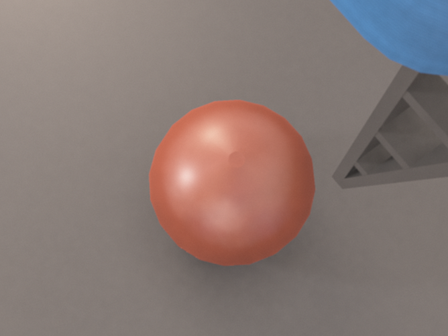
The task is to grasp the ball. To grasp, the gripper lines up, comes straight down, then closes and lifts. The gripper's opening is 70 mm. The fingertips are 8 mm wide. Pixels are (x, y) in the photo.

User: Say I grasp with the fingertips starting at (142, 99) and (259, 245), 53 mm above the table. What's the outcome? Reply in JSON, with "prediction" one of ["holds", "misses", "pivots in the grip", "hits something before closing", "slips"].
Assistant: {"prediction": "slips"}
